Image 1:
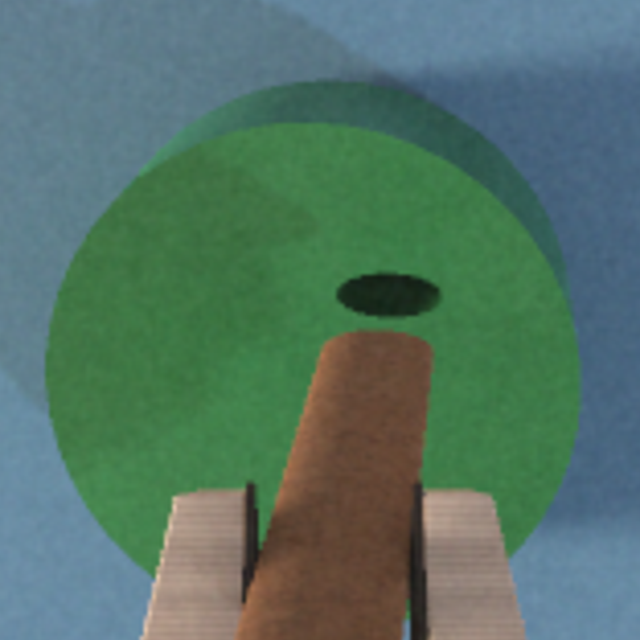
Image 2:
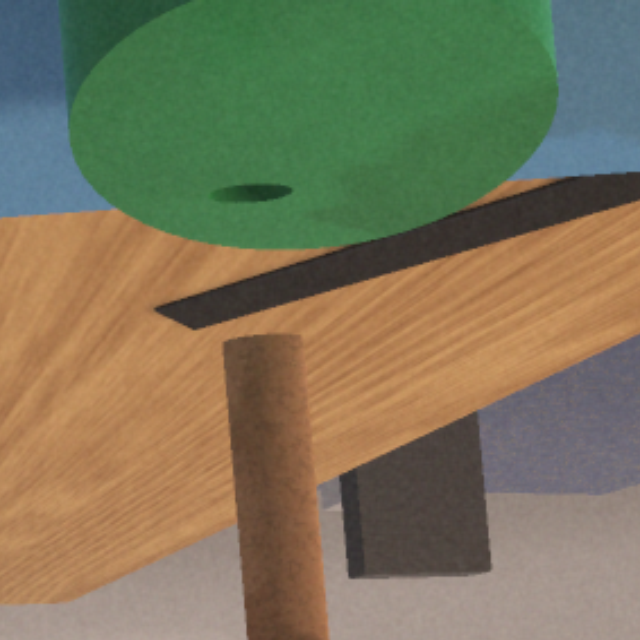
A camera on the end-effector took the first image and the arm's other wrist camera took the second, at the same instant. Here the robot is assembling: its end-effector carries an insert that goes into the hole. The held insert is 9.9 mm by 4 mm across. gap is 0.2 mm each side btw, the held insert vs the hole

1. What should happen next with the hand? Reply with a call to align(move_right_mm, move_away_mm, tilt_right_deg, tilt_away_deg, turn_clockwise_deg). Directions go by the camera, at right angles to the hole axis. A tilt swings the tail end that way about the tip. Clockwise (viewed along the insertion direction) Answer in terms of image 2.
align(0.0, 0.1, 0, 0, 0)
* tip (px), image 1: [377, 351]
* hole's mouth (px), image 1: [389, 295]
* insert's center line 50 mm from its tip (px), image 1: [328, 589]
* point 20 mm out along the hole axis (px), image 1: [376, 357]
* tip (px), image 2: [262, 340]
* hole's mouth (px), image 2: [250, 193]
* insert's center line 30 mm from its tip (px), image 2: [283, 586]
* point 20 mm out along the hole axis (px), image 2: [264, 356]
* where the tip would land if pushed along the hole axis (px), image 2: [250, 193]
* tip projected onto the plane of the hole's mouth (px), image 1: [389, 296]
